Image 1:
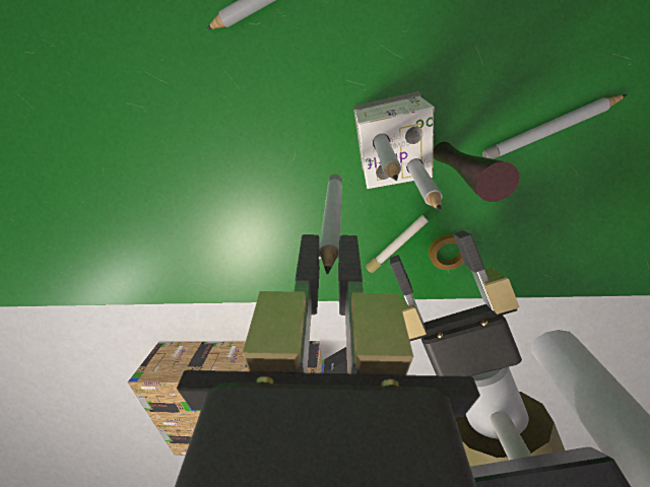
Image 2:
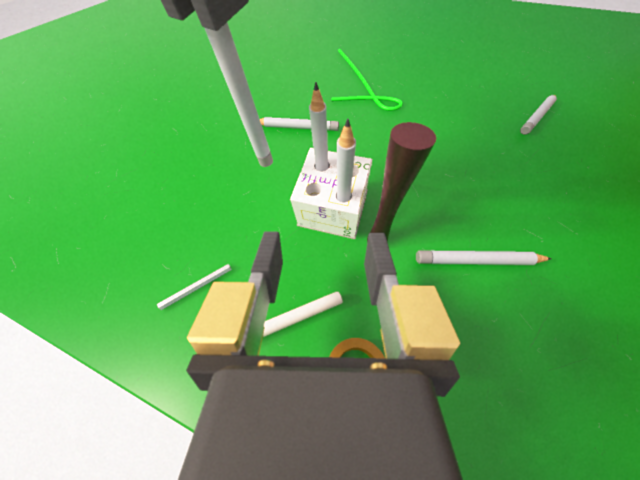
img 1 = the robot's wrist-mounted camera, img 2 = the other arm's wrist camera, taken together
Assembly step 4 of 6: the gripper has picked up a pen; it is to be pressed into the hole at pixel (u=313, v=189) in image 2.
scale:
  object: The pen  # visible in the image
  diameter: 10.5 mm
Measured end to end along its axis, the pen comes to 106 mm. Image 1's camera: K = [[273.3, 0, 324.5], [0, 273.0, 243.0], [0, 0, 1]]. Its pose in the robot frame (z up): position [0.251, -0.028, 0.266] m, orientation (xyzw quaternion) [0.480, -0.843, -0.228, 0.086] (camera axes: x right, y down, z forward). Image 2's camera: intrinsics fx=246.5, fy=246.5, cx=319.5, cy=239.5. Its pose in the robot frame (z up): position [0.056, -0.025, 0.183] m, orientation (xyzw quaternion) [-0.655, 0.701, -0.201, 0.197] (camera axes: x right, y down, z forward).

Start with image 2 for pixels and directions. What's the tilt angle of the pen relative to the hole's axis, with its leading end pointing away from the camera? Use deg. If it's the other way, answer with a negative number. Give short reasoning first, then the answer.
If it were straight, the pen would be seen about 44° from end-on
It's seen about 46° from end-on
Its rear end leans 46 - 44 = 2° away from the camera, so its leading end points toward the camera
Final answer: -2

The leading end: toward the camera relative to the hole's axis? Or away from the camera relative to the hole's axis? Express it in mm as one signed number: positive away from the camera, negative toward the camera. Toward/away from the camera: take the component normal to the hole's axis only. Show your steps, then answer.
Image 2: leading end at (266, 162), hole at (313, 189)
Image 1: leading end at (335, 180), hole at (383, 172)
Let g be the gap along the axis, d the offset away from image 2's camera, and s the offset to the right in image 2
s ≈ -29.2 mm
In image 2 it looks 24.5 mm out along the axis: 0.58 g + 0.81 d + 0.11 s = 24.5
In image 1 it looks -7.7 mm out along the axis: 0.41 g - 0.86 d - 0.29 s = -7.7
Solving: g = 12.9 mm, d = 25.0 mm
Final answer: 25.0
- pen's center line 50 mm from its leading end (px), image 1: (332, 212)
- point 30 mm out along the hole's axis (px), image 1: (389, 188)
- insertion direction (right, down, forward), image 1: [0.04, -0.60, 0.80]
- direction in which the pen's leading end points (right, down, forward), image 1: [0.06, -0.58, 0.81]
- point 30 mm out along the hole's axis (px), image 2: (309, 162)
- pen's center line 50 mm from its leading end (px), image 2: (243, 99)
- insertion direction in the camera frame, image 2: [0.06, 0.40, 0.91]
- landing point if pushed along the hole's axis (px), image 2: (270, 173)
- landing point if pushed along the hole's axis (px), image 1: (335, 173)

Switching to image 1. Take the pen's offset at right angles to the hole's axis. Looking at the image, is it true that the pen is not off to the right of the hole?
Yes

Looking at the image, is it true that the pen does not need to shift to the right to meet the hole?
No

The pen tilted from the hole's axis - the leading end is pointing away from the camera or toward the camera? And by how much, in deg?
away, 2°

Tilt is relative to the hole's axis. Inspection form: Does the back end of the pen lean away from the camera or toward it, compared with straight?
The back end leans 2° toward the camera.
